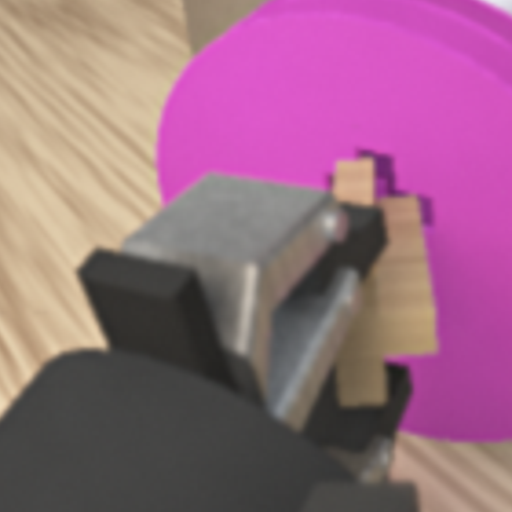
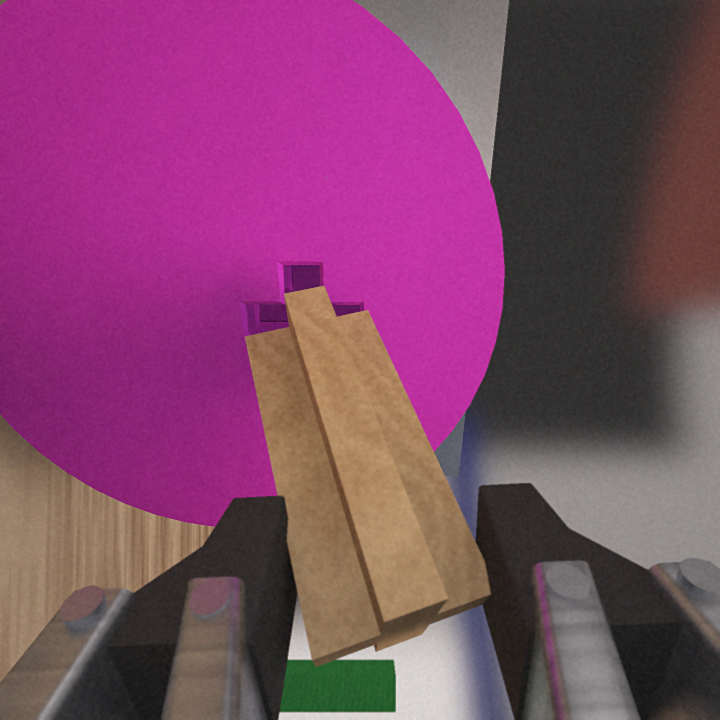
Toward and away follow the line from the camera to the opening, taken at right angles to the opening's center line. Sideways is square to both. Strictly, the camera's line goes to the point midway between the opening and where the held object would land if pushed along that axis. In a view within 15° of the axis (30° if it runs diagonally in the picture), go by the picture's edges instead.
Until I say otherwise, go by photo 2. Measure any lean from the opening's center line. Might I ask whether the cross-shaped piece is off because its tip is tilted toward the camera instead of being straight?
Yes

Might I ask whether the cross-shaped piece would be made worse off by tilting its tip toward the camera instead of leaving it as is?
Yes

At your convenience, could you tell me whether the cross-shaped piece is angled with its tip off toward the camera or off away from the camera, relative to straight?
Toward

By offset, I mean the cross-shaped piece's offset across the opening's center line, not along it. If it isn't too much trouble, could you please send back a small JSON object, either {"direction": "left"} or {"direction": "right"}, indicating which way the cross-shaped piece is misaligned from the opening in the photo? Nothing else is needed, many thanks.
{"direction": "right"}

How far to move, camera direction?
1 mm away from the camera.

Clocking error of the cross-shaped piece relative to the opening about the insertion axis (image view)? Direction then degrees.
CCW 4 deg

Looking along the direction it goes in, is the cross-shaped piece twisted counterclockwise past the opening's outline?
Yes.

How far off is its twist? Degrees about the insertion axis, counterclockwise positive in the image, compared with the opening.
+4

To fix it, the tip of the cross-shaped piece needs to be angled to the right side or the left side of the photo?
It needs to be angled to the right side.
